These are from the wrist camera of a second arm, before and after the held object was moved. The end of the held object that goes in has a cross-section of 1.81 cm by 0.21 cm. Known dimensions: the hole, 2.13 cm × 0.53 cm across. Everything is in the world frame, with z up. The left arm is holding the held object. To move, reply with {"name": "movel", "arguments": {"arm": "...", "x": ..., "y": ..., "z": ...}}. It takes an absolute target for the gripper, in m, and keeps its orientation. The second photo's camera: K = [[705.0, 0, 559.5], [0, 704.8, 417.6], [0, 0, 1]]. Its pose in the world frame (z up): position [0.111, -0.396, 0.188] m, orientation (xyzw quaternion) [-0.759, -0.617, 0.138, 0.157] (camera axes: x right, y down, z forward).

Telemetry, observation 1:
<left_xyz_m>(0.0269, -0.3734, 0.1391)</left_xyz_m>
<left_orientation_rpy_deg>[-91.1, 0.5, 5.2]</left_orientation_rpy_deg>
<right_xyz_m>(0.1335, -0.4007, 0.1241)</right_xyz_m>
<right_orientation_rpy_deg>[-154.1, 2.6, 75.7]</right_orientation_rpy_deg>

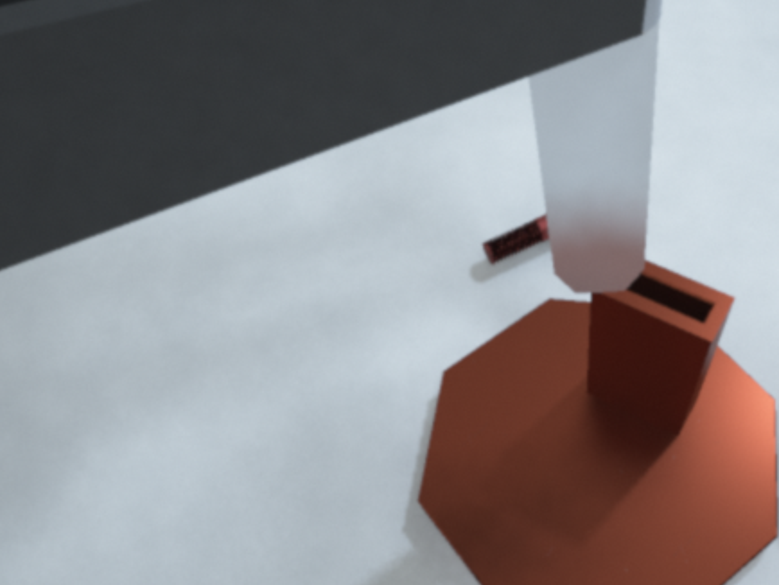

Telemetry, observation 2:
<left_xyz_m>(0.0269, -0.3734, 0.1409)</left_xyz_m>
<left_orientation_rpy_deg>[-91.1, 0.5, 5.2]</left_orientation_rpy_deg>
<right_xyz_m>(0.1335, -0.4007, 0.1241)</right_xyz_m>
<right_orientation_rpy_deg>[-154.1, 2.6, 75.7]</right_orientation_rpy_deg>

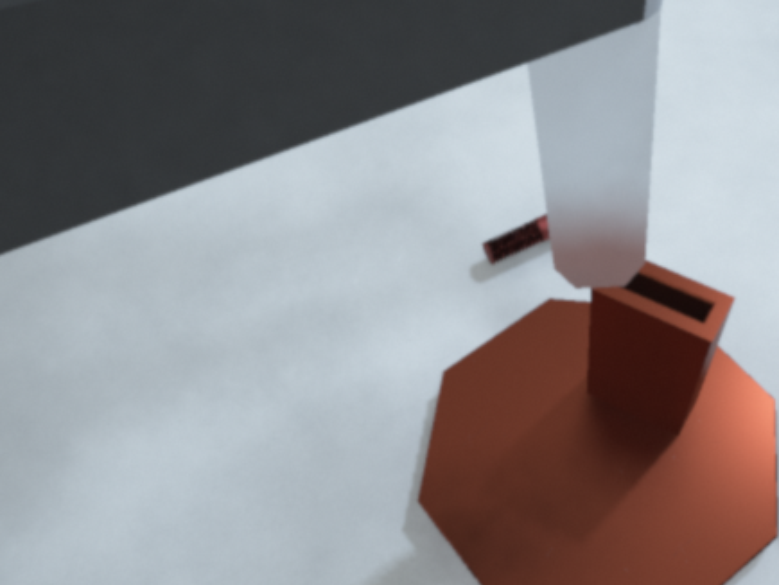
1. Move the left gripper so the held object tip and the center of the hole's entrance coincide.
{"name": "movel", "arguments": {"arm": "left", "x": 0.0291, "y": -0.3600, "z": 0.1370}}
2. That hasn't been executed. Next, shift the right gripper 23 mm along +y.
{"name": "movel", "arguments": {"arm": "right", "x": 0.1335, "y": -0.3777, "z": 0.1241}}
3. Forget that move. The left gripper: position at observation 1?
(0.0269, -0.3734, 0.1391)
